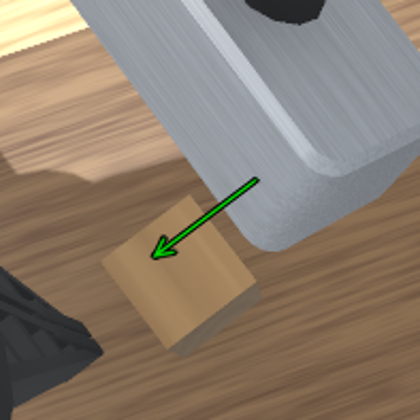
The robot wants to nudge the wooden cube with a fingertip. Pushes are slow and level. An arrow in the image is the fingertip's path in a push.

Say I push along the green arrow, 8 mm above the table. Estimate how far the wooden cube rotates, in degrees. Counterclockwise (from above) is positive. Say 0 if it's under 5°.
33

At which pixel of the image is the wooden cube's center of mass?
[187, 281]

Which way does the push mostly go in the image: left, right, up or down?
left

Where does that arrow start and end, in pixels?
From [255, 180] to [155, 255]
